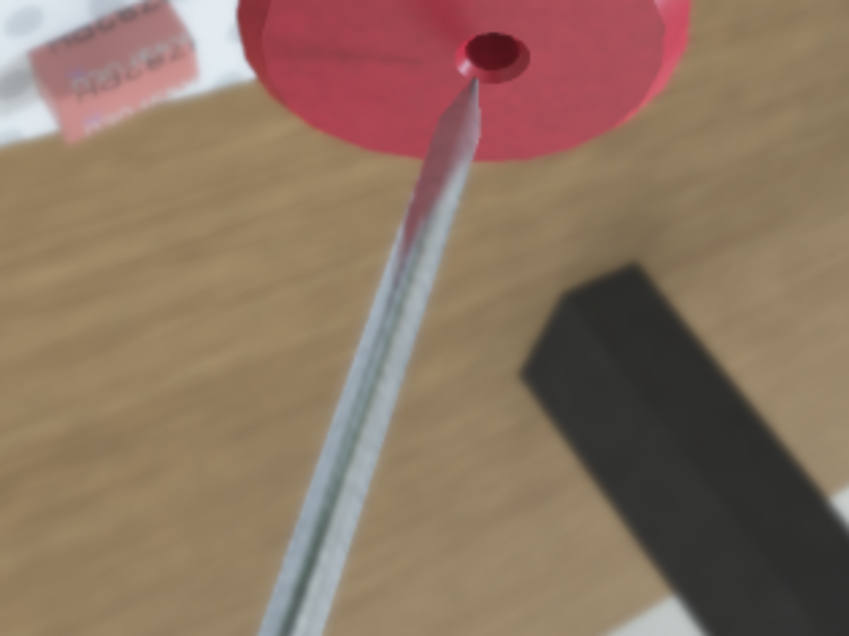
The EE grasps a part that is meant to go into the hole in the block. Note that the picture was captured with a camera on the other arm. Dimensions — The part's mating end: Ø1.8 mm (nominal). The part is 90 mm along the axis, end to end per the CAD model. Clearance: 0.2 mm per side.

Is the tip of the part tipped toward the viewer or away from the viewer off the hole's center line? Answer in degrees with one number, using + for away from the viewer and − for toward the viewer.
1
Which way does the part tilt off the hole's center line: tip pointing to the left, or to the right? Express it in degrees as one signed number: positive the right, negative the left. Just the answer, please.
15
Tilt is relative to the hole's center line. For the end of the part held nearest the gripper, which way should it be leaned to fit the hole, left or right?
right
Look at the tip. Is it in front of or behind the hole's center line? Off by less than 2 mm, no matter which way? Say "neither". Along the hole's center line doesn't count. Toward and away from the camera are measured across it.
neither
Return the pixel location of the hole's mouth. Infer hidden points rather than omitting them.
x=492, y=58
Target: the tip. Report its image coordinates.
x=474, y=79
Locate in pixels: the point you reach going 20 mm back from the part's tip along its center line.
x=325, y=528
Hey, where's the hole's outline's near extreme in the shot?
x=492, y=39
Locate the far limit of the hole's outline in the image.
x=493, y=77
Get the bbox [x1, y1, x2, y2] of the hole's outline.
[464, 39, 520, 77]
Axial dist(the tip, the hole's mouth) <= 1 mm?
yes
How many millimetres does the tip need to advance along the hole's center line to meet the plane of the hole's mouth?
1 mm
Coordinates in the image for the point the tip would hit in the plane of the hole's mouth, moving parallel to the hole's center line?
x=474, y=67
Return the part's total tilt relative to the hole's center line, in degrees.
15°
